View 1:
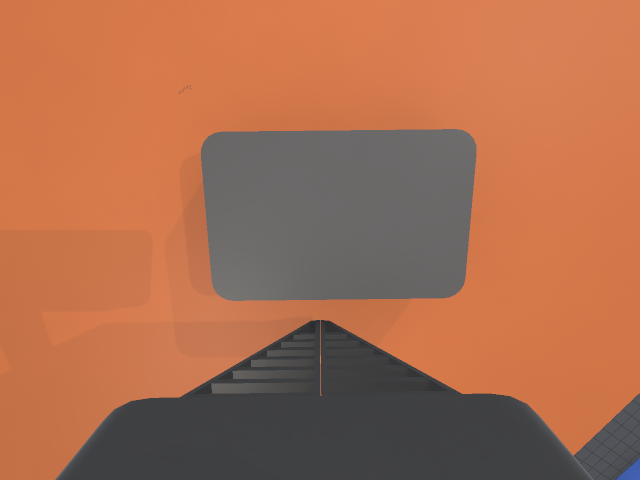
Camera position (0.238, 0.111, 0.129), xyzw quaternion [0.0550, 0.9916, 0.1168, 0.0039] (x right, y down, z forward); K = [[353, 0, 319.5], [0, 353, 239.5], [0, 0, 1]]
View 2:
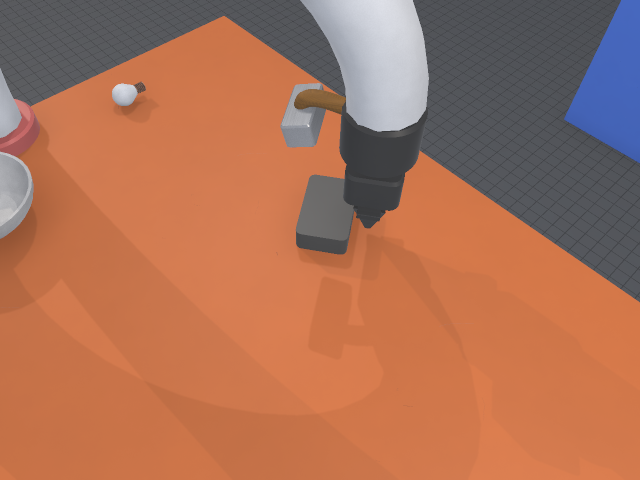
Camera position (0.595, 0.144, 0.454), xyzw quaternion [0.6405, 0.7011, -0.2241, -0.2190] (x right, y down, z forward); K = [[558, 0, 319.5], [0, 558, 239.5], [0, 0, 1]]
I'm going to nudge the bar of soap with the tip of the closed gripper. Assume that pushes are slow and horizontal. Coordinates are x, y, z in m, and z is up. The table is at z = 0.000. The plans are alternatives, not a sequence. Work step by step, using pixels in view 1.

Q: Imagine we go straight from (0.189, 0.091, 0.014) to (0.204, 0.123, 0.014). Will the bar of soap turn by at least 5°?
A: Center of mass: (336, 213)
Path: (474, 70) to (427, 182)
Looking along the push, its line passes 0.024 m left of the center of mass.
Pushing on the left turns it clockwise.
Answer: Yes

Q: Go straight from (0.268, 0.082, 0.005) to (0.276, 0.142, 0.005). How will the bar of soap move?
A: Center of mass: (336, 213)
Path: (218, 77) to (226, 256)
Looking along the push, its line passes 0.039 m right of the center of mass.
Pushing on the right turns it counterclockwise.
Answer: It slides, and turns counterclockwise by about 45° (seen from above).
